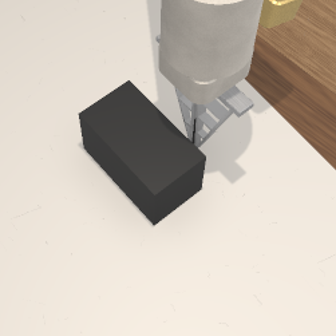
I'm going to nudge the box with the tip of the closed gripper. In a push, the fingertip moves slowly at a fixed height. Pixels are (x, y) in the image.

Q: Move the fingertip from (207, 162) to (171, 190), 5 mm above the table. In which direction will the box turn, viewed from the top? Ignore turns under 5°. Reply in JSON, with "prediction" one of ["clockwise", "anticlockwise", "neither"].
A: {"prediction": "clockwise"}
